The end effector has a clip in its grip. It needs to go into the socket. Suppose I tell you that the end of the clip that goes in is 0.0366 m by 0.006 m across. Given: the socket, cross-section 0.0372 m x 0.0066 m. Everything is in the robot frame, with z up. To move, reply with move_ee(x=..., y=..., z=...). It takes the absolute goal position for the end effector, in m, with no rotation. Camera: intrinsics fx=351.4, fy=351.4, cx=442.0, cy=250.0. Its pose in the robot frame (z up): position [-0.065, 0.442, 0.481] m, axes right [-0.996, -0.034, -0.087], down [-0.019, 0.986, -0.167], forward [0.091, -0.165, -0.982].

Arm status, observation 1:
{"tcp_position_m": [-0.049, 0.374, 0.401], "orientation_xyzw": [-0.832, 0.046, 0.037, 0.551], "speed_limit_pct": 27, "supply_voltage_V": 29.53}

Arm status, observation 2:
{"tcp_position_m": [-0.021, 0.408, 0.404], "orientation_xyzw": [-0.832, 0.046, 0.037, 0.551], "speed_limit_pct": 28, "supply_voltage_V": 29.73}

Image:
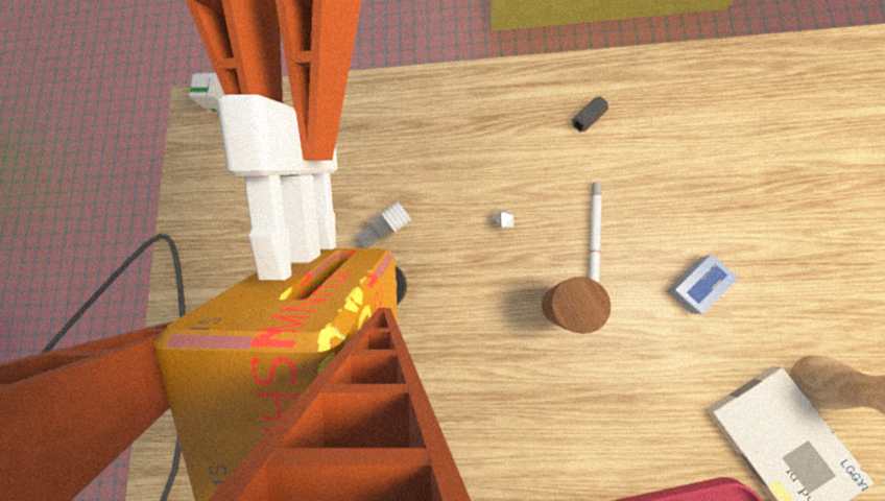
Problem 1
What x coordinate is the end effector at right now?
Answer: -0.021 m
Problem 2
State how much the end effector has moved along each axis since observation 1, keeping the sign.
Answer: [0.028, 0.034, 0.003]
